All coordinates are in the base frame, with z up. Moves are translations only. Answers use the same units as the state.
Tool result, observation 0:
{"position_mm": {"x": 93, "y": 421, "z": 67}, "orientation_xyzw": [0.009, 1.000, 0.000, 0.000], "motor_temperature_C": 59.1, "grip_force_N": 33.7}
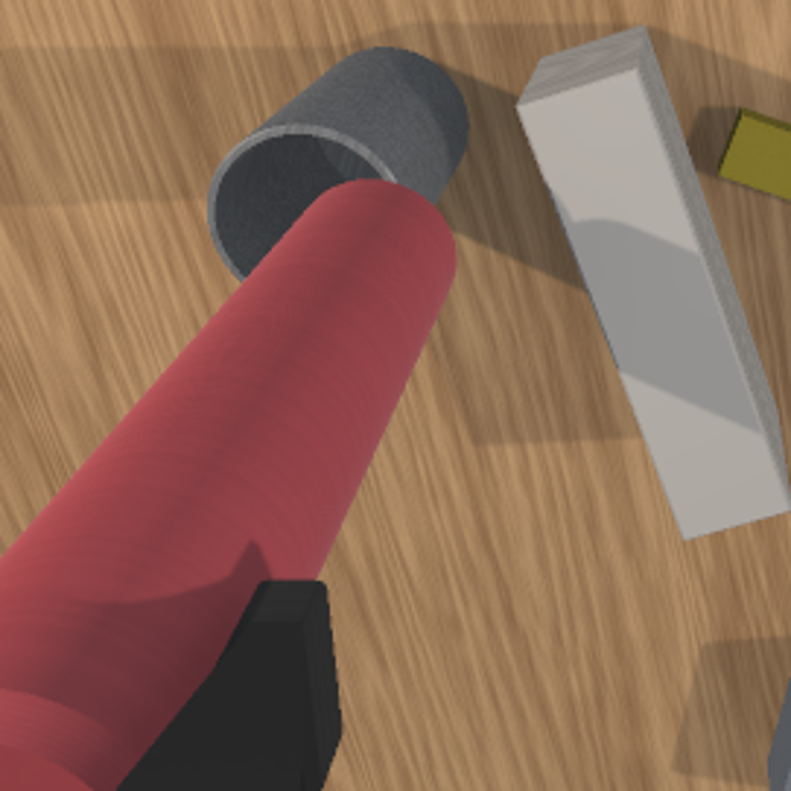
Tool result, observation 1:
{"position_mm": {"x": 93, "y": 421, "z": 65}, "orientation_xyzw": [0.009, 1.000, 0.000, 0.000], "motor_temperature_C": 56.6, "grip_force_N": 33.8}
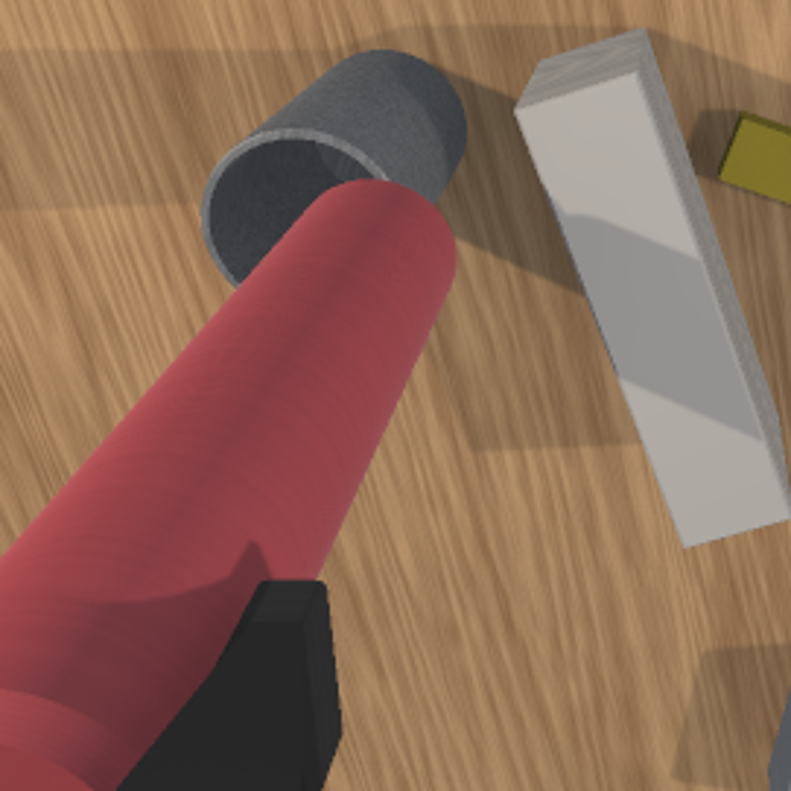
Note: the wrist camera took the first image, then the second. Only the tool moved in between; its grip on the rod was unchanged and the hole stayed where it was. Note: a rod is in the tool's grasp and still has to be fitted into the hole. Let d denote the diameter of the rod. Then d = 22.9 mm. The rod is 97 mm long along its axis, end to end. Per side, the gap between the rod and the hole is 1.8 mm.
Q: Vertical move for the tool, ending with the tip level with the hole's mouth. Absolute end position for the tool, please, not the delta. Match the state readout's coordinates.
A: {"x": 93, "y": 421, "z": 65}
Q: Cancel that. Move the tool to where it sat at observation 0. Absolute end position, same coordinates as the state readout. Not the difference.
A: {"x": 93, "y": 421, "z": 67}
